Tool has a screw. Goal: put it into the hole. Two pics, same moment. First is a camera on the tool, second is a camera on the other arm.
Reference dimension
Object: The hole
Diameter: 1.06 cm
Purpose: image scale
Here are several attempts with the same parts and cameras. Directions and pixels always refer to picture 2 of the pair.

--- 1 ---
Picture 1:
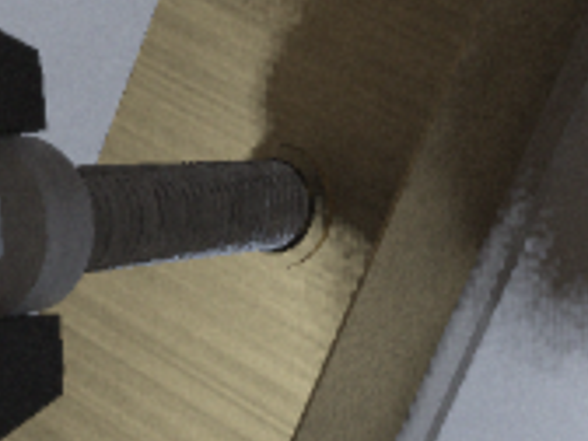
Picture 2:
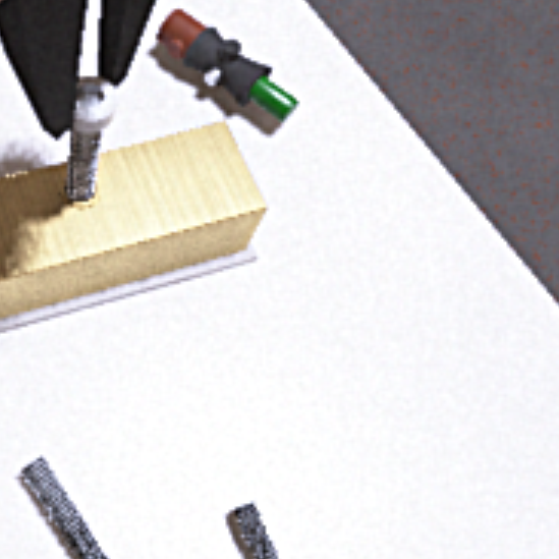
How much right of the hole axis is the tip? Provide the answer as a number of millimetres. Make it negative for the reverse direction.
-0.1

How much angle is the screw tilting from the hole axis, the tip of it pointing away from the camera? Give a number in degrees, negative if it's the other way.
0

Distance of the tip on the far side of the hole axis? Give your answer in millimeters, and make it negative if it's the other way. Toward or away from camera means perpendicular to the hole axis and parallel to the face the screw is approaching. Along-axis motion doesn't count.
-0.2
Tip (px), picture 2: (80, 188)

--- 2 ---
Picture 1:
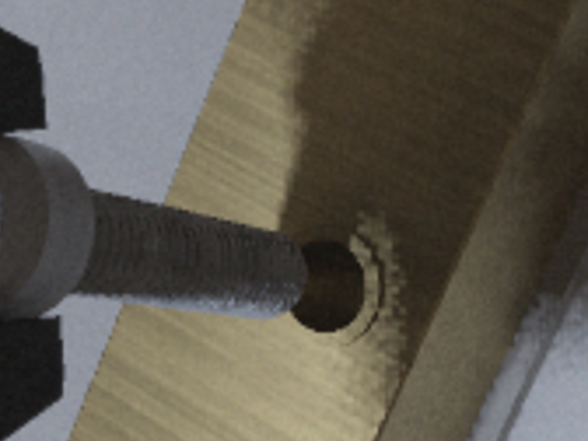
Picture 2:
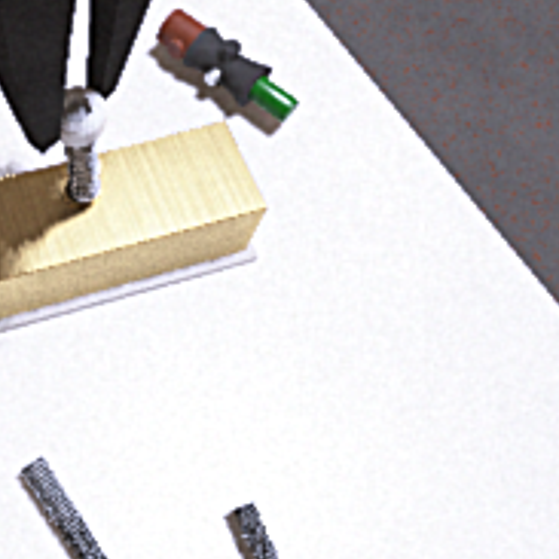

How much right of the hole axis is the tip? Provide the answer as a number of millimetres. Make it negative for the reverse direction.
1.7

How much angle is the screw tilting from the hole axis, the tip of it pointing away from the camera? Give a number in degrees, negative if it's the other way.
7

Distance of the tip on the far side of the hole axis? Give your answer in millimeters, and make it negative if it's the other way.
-3.4
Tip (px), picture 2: (85, 188)

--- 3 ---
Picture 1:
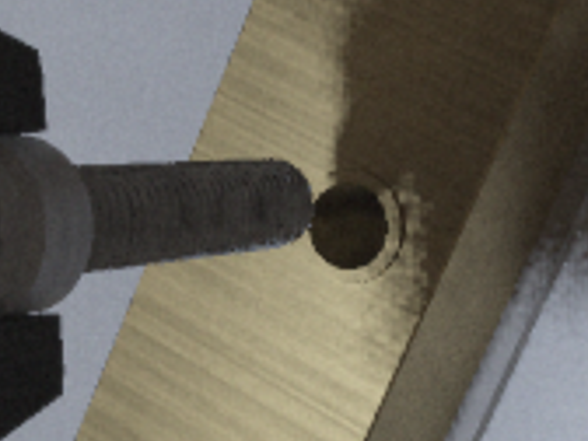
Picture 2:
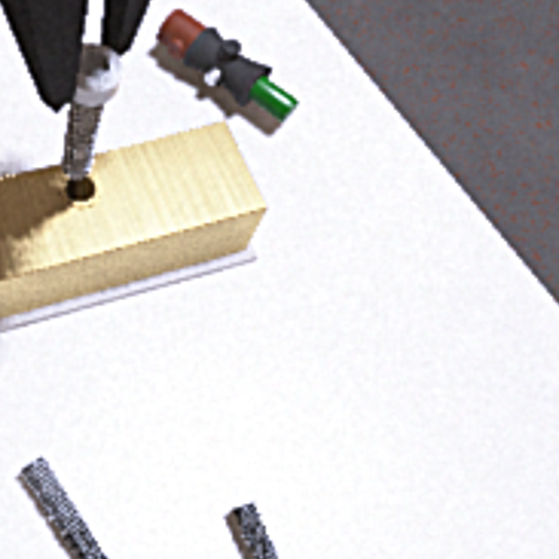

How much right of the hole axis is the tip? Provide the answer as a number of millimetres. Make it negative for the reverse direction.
-2.0

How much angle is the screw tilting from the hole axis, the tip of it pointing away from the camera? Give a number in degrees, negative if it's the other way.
1

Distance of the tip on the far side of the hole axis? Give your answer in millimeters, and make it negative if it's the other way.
-2.6
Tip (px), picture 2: (76, 166)

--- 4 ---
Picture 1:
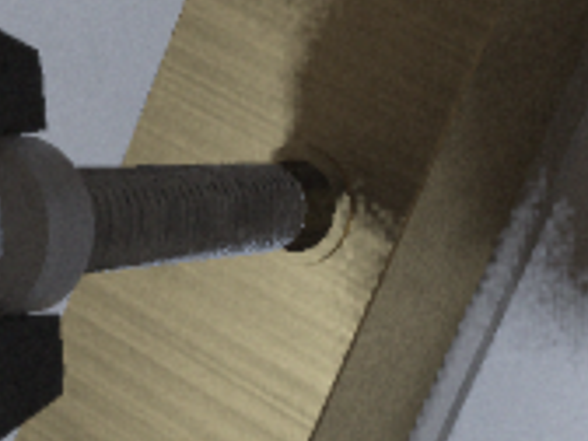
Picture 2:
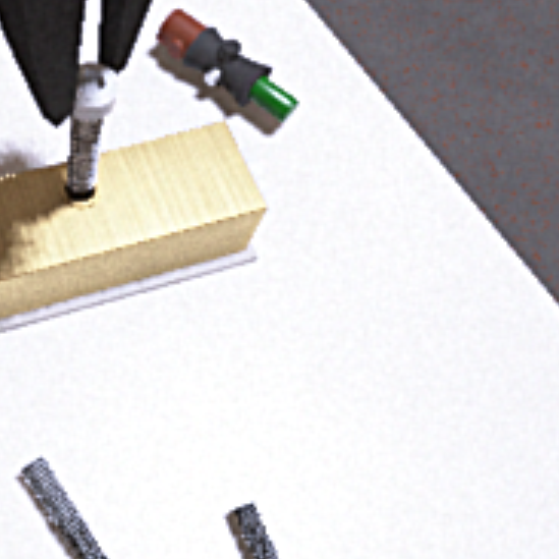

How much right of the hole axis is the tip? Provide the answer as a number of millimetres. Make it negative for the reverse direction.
0.0

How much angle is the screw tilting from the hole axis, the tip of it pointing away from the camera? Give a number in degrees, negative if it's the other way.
0

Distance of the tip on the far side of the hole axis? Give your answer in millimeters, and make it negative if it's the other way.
0.0
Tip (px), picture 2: (81, 179)

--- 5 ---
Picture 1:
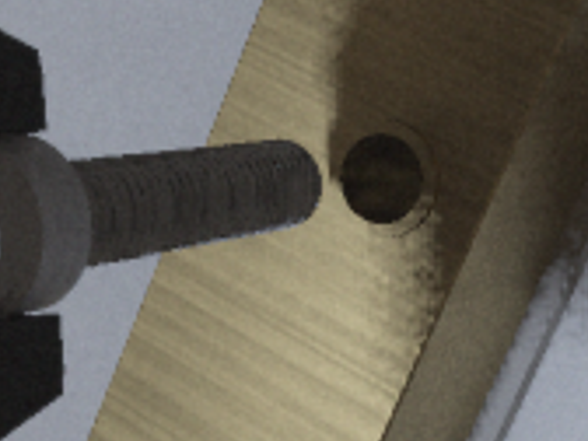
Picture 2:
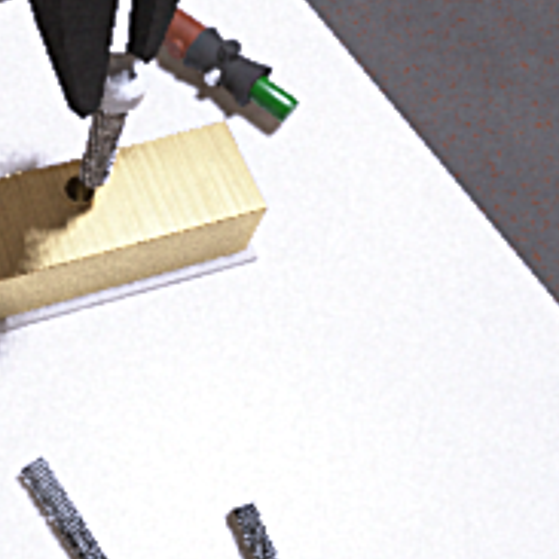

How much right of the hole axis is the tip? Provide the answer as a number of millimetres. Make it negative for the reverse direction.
3.9

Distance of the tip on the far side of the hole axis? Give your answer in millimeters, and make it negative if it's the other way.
-3.0
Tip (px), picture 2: (93, 175)
